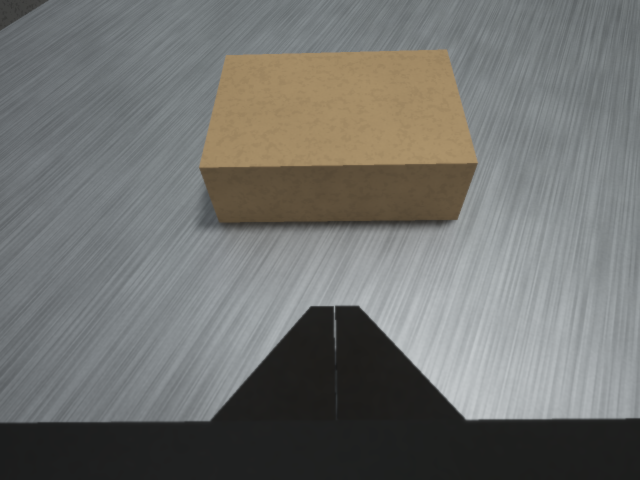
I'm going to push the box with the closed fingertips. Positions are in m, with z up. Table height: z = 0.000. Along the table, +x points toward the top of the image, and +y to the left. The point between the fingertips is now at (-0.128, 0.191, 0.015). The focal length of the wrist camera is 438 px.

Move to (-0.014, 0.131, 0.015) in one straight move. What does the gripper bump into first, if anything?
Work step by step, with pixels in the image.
Path of the gripper's tip: (334, 324) to (485, 45)
Height above the table: 0.015 m to 0.015 m
After 0.044 m, a finger hits the box at (424, 177).
Answer: The box

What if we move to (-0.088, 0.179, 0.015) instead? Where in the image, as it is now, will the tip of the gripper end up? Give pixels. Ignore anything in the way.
(374, 193)
